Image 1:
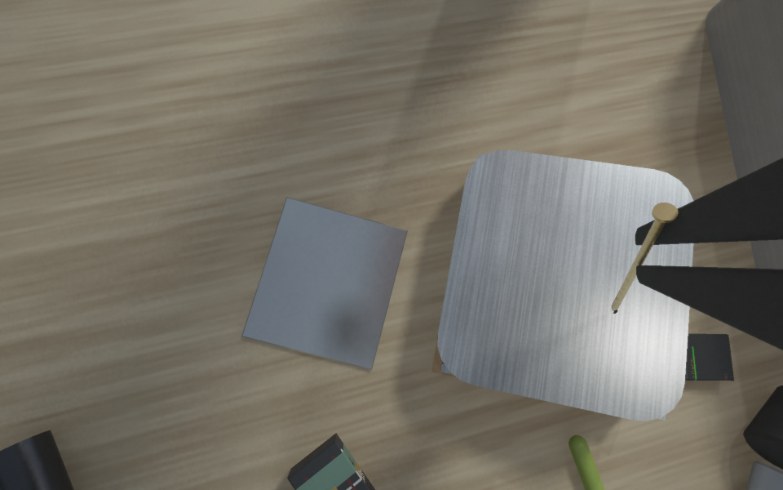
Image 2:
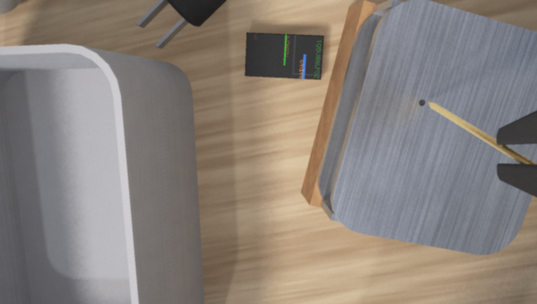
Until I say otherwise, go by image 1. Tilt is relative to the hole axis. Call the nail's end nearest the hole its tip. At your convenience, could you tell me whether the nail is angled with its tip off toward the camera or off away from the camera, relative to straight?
Away

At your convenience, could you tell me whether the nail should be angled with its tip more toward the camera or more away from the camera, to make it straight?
Toward

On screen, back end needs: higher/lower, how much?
Lower, 18°

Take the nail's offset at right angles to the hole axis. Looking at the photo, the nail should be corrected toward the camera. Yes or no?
No
